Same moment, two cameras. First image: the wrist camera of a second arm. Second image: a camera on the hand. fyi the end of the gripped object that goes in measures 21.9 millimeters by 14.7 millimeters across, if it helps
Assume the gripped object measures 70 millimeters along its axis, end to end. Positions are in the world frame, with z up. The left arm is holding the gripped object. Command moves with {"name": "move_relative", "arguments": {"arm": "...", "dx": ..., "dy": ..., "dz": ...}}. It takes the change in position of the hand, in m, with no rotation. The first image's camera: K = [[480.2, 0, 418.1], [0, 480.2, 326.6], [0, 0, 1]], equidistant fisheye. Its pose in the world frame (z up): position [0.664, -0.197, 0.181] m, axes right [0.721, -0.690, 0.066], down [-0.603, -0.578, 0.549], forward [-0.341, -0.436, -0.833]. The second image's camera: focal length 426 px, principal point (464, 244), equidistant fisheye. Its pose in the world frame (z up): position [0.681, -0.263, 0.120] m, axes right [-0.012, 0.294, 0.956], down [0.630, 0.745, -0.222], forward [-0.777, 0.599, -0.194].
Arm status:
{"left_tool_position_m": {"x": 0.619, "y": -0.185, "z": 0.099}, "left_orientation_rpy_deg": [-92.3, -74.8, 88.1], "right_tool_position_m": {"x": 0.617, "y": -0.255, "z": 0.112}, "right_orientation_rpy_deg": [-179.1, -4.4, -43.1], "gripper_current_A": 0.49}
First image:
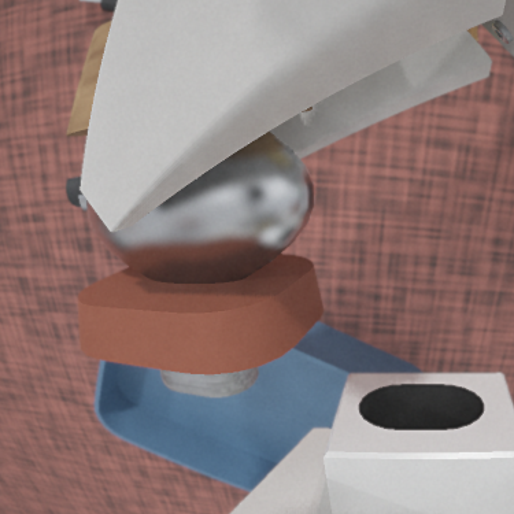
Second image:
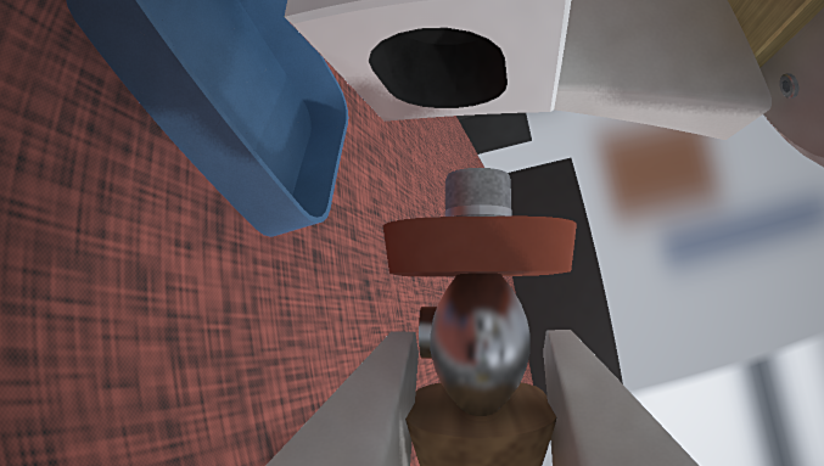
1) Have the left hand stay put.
{"name": "move_relative", "arguments": {"arm": "left", "dx": 0.000, "dy": 0.000, "dz": 0.000}}
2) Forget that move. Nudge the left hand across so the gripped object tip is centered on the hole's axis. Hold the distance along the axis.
{"name": "move_relative", "arguments": {"arm": "left", "dx": 0.032, "dy": -0.030, "dz": 0.003}}
